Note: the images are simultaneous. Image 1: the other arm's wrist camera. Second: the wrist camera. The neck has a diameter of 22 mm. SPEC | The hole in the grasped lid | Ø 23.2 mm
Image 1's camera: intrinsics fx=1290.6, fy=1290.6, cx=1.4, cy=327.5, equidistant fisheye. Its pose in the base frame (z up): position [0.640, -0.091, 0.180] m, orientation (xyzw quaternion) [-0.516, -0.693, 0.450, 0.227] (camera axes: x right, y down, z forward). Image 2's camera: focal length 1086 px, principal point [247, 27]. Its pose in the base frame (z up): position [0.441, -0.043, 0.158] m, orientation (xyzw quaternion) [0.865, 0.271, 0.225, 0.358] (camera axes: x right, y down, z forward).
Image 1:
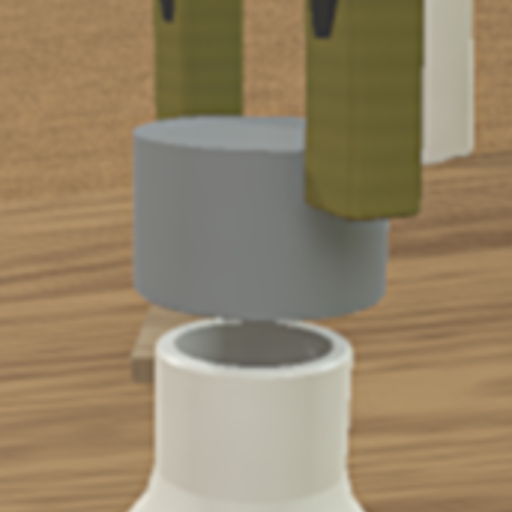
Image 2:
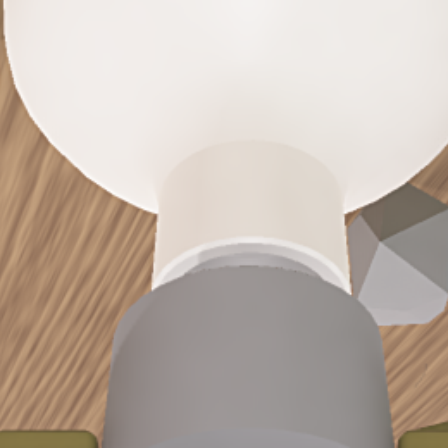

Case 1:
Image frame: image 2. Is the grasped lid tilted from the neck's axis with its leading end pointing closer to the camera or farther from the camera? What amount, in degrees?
0°
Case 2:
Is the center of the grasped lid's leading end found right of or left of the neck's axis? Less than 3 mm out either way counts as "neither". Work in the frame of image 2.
neither
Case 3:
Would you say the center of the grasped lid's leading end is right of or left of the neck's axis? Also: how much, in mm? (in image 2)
0.4 mm left
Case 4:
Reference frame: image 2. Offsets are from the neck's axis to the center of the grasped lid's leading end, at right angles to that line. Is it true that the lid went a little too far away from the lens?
No
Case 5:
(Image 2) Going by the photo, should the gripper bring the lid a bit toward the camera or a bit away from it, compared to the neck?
A bit away from the camera, 0.8 mm.
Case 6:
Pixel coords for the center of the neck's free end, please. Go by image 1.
[254, 343]
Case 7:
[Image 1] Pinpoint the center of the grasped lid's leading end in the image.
[259, 288]
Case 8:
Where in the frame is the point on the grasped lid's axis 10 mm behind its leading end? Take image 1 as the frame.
[261, 199]
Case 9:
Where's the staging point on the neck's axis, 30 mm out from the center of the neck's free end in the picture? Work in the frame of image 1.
[255, 73]
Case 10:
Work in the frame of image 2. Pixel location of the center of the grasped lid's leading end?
[247, 350]
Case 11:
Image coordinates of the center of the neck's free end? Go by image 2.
[251, 305]
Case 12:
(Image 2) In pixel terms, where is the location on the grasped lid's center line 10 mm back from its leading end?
[247, 438]
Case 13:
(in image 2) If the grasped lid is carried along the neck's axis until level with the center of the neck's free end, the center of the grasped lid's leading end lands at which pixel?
[247, 301]
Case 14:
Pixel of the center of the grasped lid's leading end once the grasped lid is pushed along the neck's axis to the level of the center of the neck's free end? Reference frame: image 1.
[258, 341]
